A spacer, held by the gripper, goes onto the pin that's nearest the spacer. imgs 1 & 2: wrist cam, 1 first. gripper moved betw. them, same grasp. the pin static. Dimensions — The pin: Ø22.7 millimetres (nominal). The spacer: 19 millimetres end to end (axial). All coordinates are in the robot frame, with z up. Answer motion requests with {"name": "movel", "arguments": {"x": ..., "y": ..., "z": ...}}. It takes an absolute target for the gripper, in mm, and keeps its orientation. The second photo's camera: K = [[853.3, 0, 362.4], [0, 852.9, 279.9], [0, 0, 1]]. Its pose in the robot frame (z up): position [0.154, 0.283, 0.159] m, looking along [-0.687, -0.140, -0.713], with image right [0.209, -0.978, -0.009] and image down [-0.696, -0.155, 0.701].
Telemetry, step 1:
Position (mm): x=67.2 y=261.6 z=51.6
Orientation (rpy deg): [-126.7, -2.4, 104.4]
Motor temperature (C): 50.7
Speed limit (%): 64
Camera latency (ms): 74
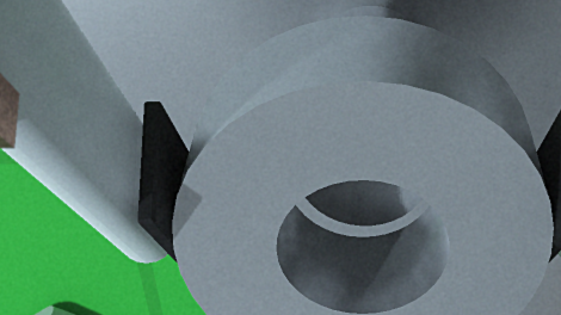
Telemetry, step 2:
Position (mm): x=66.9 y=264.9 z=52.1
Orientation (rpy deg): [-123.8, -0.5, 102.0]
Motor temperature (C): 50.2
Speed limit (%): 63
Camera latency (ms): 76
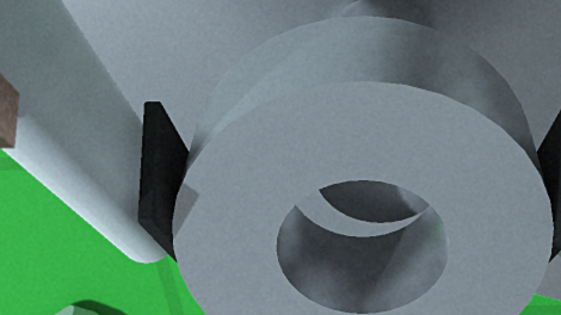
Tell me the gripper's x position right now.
66.9 mm

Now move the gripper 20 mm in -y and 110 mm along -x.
{"name": "movel", "arguments": {"x": -43.1, "y": 244.9, "z": 52.1}}

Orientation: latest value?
[-123.8, -0.5, 102.0]

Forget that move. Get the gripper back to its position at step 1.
{"name": "movel", "arguments": {"x": 67.2, "y": 261.6, "z": 51.6}}
